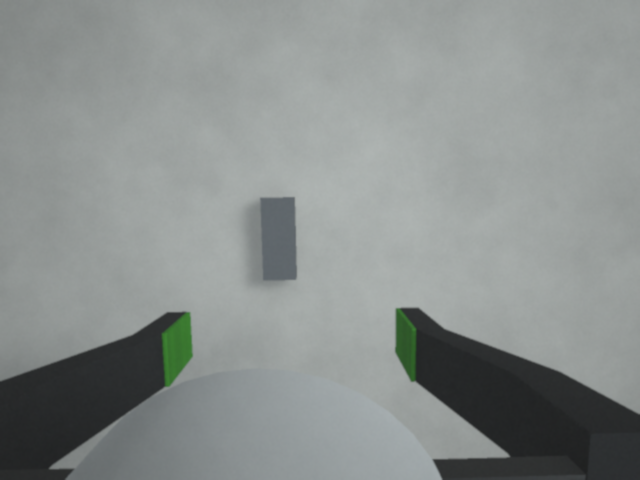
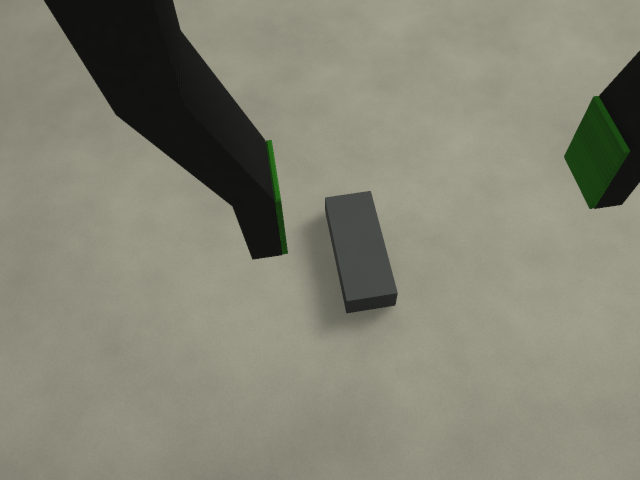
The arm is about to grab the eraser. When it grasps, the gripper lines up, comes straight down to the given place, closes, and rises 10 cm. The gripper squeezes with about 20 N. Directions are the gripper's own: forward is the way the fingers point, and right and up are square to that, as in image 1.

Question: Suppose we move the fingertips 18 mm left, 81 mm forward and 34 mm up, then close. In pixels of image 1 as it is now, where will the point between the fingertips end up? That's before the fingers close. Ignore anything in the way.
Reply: (273, 241)

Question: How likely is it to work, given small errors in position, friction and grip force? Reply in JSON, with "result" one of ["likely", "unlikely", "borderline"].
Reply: {"result": "likely"}

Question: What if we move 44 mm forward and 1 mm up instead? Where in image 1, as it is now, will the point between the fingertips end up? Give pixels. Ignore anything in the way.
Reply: (298, 302)

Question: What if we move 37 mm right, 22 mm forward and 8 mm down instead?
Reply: (364, 330)
